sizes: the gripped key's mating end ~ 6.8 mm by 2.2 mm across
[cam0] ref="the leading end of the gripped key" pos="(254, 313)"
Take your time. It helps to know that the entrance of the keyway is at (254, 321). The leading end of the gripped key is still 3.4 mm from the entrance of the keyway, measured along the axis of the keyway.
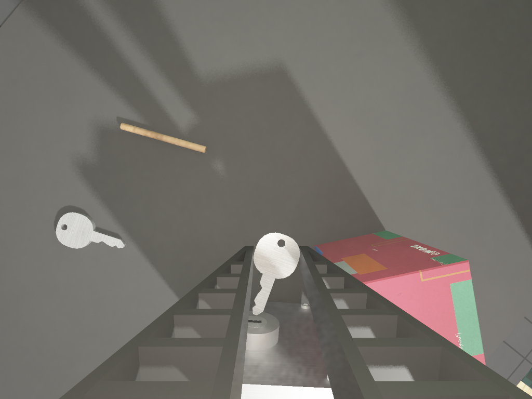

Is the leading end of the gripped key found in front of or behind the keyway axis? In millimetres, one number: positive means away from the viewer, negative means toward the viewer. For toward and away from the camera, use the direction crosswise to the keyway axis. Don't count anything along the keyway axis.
1.3

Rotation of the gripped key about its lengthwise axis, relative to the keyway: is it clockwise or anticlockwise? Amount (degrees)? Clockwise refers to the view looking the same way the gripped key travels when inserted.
Can't tell exactly from this view: somewhere between 21° clockwise and 14° anticlockwise. A closer look or another angle would help.

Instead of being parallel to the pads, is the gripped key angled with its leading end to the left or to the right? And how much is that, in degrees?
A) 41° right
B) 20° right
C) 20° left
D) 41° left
C

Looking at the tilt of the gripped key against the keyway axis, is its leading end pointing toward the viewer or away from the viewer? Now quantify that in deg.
1° toward

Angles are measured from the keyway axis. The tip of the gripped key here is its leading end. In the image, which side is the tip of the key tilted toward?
Left
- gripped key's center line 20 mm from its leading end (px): (268, 277)
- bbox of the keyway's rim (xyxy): [247, 319, 261, 323]
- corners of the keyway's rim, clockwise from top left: (247, 319), (261, 320), (261, 323), (247, 322)
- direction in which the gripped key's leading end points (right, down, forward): [-0.34, 0.94, 0.03]
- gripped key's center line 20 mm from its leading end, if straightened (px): (257, 275)
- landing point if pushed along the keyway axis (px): (254, 320)
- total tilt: 16°
